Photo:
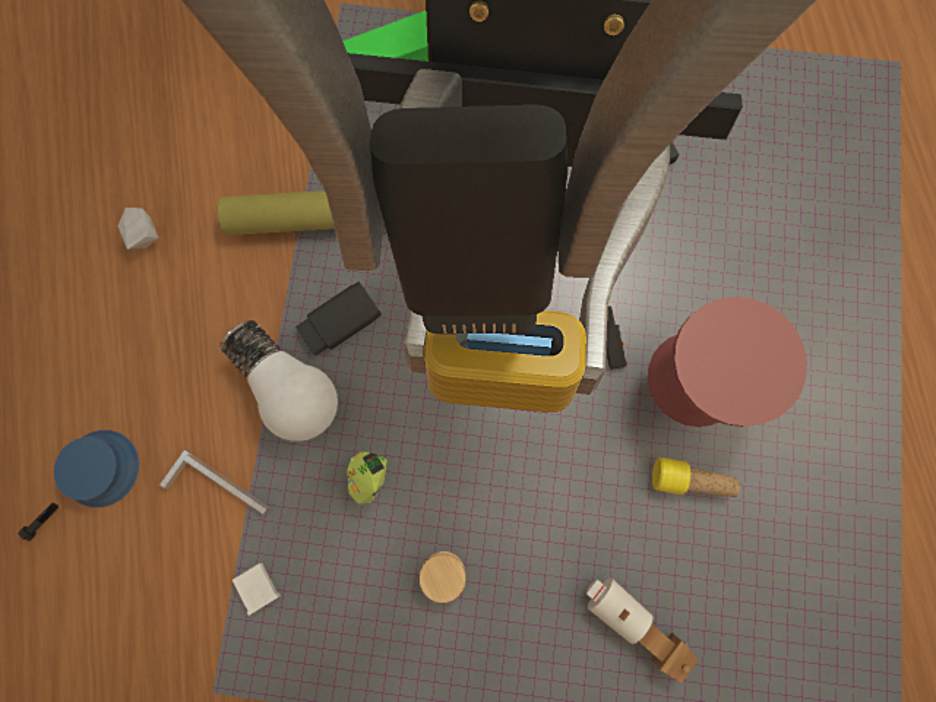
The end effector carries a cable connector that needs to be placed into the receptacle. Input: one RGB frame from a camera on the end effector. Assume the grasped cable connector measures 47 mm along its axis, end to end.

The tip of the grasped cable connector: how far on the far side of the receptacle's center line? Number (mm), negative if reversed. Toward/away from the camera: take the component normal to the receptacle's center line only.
-1
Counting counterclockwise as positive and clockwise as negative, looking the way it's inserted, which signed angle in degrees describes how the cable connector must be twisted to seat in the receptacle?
-5°
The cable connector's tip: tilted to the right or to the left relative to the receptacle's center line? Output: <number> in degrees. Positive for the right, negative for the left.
+4
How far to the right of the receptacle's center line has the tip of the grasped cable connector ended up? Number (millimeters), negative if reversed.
-6
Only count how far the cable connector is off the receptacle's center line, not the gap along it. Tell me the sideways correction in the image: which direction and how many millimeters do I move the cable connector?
Right, 6 mm
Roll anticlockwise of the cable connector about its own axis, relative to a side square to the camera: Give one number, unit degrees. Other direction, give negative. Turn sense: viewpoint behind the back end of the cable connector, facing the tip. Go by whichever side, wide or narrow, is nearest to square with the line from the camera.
-4
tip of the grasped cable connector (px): x=479, y=318
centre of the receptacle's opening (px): x=509, y=337
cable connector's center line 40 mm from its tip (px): x=470, y=172
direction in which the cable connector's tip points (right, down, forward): [0.05, 0.44, 0.89]
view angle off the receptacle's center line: 28°
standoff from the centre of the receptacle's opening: 8 mm
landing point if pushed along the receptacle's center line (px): x=478, y=338
